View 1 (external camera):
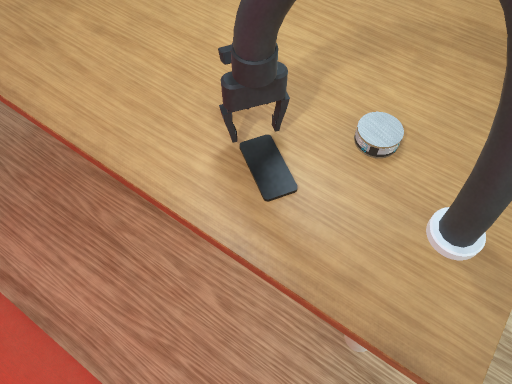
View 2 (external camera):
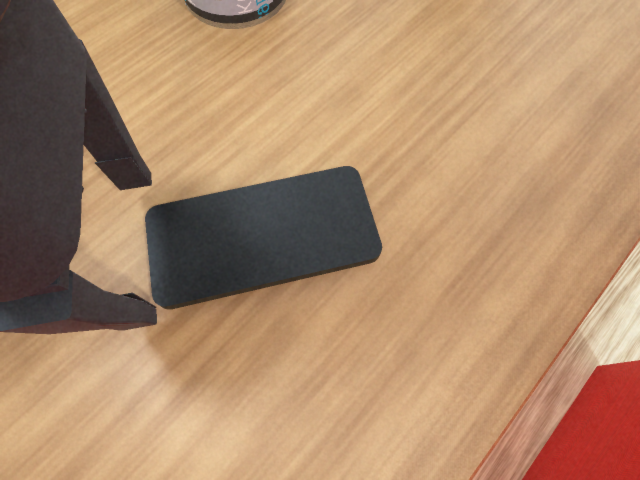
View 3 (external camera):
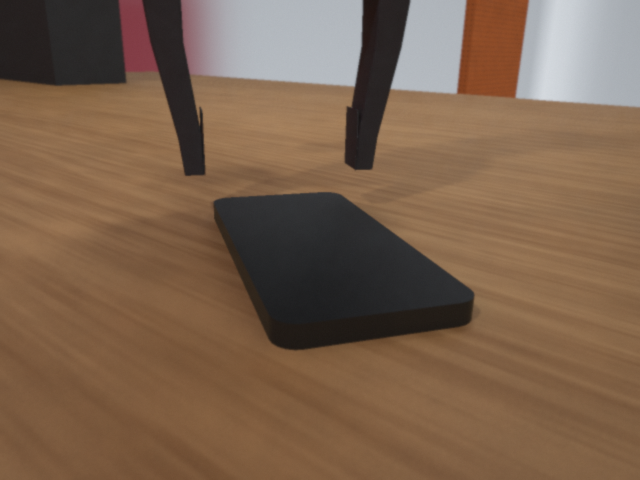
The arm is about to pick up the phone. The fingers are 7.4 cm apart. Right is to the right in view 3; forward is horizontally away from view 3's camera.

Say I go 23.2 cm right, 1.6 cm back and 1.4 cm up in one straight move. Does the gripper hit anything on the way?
Yes
